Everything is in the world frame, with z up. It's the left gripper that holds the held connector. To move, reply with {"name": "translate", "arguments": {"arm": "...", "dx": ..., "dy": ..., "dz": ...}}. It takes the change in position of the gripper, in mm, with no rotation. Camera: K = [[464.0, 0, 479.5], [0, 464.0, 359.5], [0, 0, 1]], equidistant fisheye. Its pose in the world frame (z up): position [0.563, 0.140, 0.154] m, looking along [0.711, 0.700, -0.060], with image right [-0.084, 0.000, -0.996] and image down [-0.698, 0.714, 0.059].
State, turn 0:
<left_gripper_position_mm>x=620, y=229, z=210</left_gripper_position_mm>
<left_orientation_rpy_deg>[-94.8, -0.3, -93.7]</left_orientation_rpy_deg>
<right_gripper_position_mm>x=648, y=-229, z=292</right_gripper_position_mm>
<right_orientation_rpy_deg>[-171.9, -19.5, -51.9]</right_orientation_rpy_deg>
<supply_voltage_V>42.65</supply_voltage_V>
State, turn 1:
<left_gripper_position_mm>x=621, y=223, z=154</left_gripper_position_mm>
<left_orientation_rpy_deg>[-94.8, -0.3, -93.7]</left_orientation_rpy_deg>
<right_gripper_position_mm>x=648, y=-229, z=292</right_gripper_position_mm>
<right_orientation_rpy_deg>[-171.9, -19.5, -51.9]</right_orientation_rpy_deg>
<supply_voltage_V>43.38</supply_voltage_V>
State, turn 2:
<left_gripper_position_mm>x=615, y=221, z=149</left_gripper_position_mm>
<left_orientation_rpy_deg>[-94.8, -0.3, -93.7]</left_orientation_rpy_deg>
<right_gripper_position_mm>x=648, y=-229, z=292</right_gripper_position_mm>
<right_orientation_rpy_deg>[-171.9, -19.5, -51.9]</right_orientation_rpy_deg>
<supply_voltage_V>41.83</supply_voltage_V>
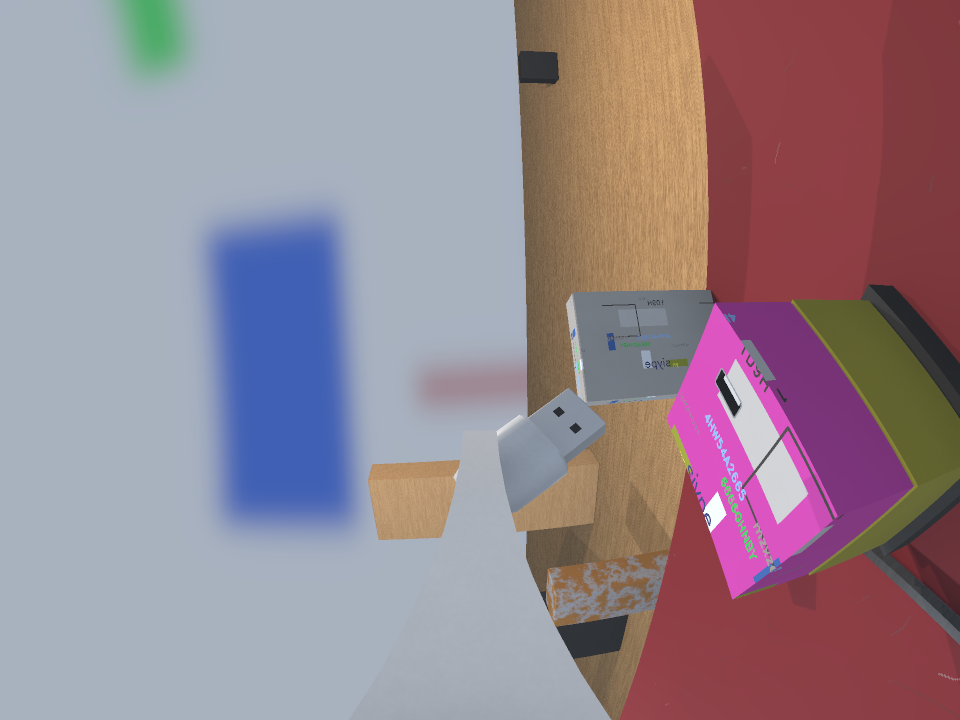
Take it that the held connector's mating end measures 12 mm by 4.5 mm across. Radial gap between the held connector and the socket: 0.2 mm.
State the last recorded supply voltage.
41.83 V
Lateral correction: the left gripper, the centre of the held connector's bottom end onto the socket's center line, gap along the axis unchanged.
{"name": "translate", "arguments": {"arm": "left", "dx": 5, "dy": 6, "dz": 0}}
